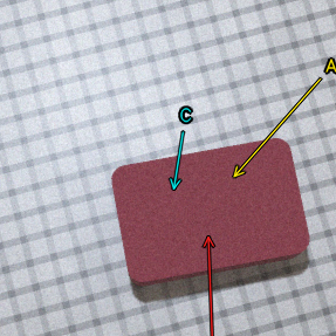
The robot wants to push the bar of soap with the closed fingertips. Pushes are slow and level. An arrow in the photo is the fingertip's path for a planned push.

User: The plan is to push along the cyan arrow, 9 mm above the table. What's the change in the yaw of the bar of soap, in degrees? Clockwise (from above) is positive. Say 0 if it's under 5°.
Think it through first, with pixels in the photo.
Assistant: The push goes from (183, 132) to (173, 188).
In the photo, it goes mostly down.
The center of mass is at (208, 213).
The push's line passes left of the center of mass.
Pushing down, left of the center of mass, turns it counterclockwise.
Answer: -20
